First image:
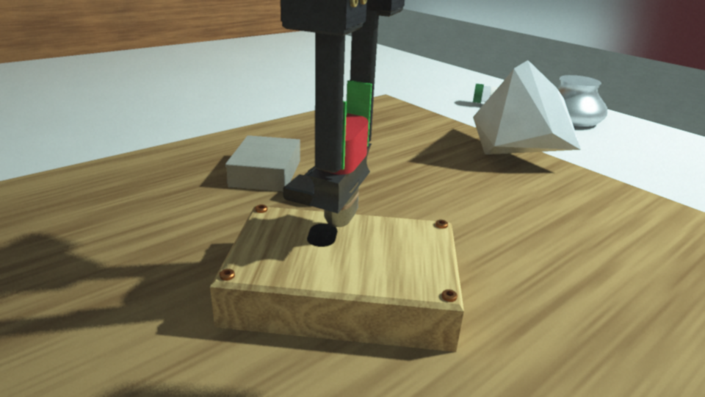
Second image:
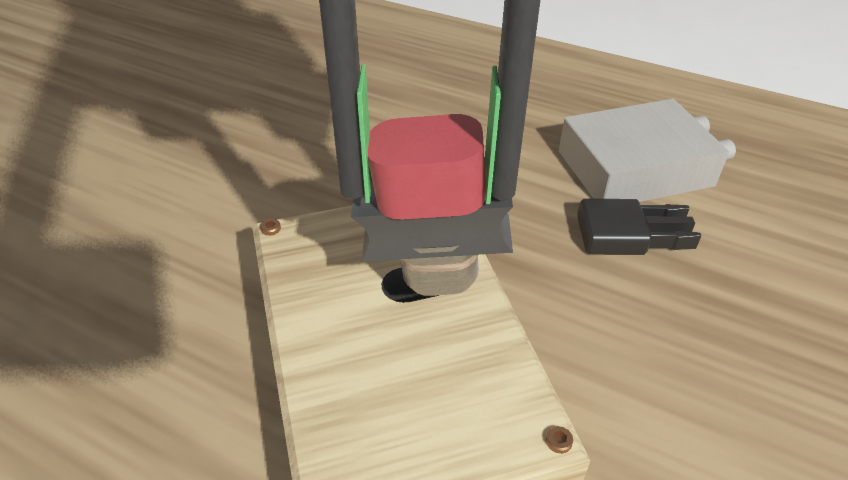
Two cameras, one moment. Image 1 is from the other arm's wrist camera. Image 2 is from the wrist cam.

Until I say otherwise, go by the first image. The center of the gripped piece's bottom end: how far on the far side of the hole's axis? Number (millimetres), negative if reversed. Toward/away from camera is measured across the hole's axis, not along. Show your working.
The first image: leading end at x=341, y=216, hole at x=322, y=234
The second image: leading end at x=441, y=279, hole at x=417, y=281
Let g be the gap along the axis, d the offset away from the first image's camera, and s the offset to the right in the first image
s ≈ 8.4 mm
In the first image it looks 8.5 mm out along the axis: 0.84 g + 0.54 d - 0.01 s = 8.5
In the second image it looks 6.4 mm across the axis (right is positive): 0.92 d + 0.39 s = 6.4
Solving: g = 8.0 mm, d = 3.4 mm
Final answer: 3.4
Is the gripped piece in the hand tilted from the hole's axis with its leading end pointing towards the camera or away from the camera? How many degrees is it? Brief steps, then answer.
If it were straight, the gripped piece would be seen about 59° from end-on
It's seen about 53° from end-on
Its upper end leans 59 - 53 = 6° towards the camera, so its leading end points away from the camera
Final answer: 6° away
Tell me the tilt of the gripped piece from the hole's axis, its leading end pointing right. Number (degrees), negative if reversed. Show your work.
Leading end at x=341, y=216
20 mm back along its center line: x=341, y=180
If it were straight, that would be at x=342, y=177
The difference has a component of 0.7 px left
At about 2.25 px/mm, that's 0.7 / 2.25 = 0.3 mm
Its upper end leans asin(0.3 / 20) = 1° that way, so its leading end points right
Final answer: 1
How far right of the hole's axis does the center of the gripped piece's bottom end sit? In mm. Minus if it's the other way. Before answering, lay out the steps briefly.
Leading end at x=341, y=216, hole at x=322, y=234
Gap along the axis ≈ 8.0 mm
Pushed straight in, it lands at x=340, y=231
Its miss has a component of 17.9 px right
Scale that way ≈ 2.13 px/mm
Offset = 17.9 / 2.13 = 8.4 mm
Final answer: 8.4
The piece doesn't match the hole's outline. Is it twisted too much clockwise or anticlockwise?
clockwise
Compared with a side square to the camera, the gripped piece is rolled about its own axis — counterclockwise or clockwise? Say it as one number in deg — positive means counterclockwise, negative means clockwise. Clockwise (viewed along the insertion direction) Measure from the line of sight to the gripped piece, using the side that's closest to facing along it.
-23
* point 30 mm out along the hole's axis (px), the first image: x=323, y=176
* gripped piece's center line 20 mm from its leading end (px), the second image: x=435, y=225
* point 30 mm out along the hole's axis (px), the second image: x=416, y=200
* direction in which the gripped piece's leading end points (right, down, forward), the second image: [0.10, 0.69, 0.71]
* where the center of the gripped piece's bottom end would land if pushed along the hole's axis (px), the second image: x=441, y=299
